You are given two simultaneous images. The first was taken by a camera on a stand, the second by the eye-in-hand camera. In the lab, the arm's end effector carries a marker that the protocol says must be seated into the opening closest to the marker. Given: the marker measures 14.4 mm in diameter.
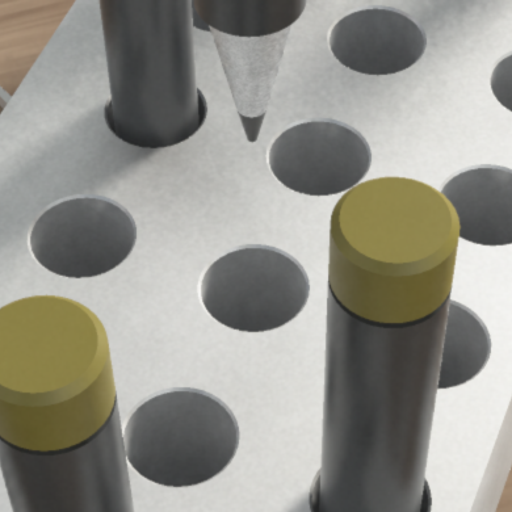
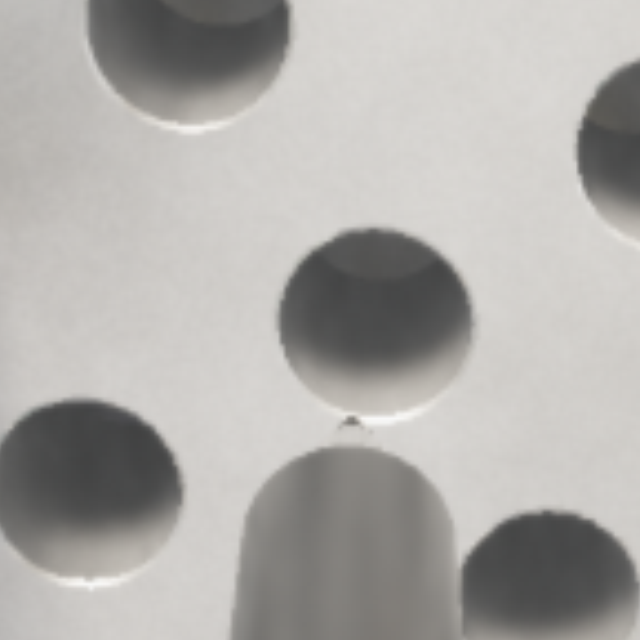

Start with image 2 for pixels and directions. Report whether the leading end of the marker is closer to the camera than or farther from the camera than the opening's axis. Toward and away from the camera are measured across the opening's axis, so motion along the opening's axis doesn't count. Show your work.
Image 2: leading end at [352, 424], opening at [375, 325]
Image 1: leading end at [252, 138], opening at [253, 287]
Let g be the gap along the axis, d the offset away from image 2's camera, and s the offset to the right in image 2
s ≈ -1.5 mm
In image 2 it looks 7.5 mm out along the axis: 0.28 g + 0.96 d + 0.01 s = 7.5
In image 1 it looks 20.8 mm out along the axis: 0.61 g - 0.44 d - 0.66 s = 20.8
Solving: g = 31.5 mm, d = -1.4 mm
Answer: closer
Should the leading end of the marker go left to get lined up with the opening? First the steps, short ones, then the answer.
Leading end at [352, 424], opening at [375, 325]
Gap along the axis ≈ 31.3 mm
Pushed straight in, it lands at [358, 308]
Its miss has a component of 18.0 px left
Scale that way ≈ 11.79 px/mm
Offset = 18.0 / 11.79 = 1.5 mm
Answer: no
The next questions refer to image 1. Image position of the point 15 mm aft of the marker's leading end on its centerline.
[251, 60]
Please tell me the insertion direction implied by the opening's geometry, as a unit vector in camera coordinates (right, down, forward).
[0.00, 0.57, 0.82]
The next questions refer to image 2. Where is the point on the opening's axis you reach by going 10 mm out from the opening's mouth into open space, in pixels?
[374, 360]
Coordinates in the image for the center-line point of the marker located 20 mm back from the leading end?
[349, 516]
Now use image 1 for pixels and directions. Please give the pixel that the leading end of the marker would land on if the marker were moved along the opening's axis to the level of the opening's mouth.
[255, 277]
